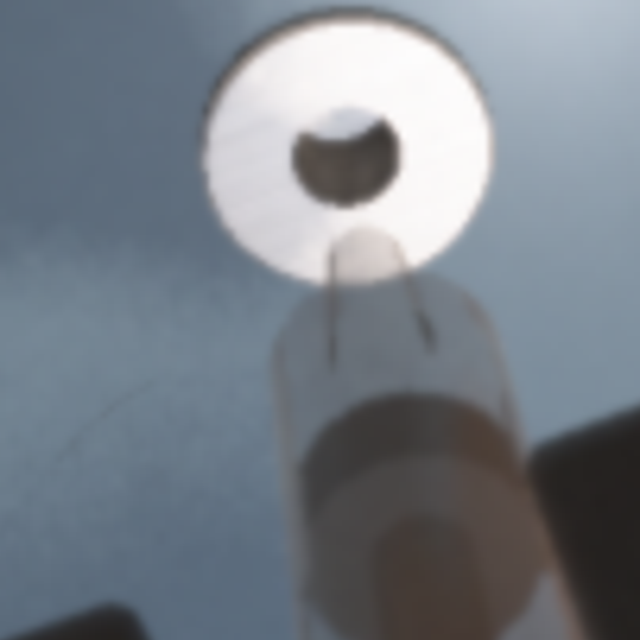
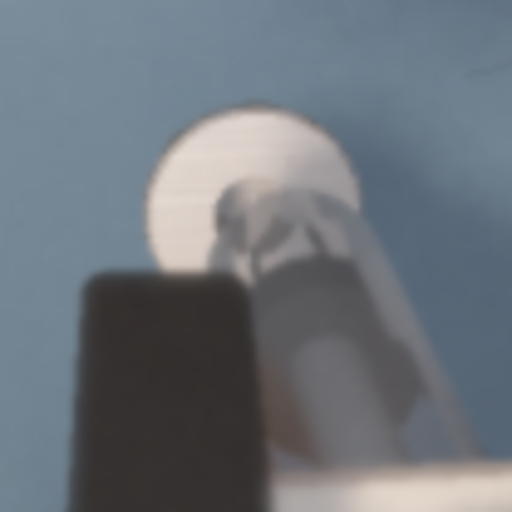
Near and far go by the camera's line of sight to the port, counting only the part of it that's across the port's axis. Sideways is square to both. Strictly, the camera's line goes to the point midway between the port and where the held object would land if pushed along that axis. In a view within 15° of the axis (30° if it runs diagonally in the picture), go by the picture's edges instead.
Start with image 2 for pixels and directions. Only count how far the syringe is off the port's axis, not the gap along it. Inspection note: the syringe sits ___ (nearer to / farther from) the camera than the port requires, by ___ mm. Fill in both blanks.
Nearer to, 2 mm

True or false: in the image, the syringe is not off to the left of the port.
True

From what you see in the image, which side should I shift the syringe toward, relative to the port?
The left
